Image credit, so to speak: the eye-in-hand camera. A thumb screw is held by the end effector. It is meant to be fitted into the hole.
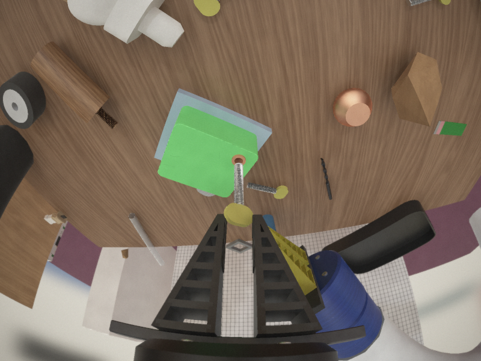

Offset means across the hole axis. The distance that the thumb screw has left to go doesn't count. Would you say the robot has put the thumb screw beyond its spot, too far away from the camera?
No

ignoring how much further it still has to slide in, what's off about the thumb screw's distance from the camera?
it's too close

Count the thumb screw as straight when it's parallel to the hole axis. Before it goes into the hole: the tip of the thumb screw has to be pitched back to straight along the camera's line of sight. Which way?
Away from the lens

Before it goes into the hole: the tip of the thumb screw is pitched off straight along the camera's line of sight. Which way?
Toward the lens
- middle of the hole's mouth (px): (238, 161)
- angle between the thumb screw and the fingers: 10 degrees
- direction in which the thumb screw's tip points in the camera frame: [-0.01, -0.81, 0.59]
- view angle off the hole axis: 42 degrees
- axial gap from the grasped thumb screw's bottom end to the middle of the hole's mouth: 10.6 mm
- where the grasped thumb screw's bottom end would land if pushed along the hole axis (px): (238, 154)
